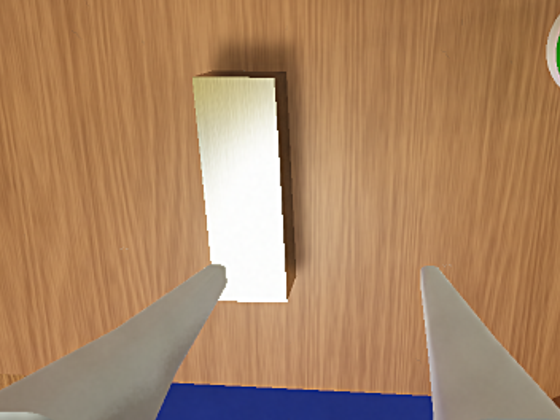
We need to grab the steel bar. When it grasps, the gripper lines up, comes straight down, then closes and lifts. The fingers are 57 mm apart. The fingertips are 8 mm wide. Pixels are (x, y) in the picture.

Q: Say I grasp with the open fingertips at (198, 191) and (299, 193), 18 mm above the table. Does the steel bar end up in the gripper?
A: Yes.
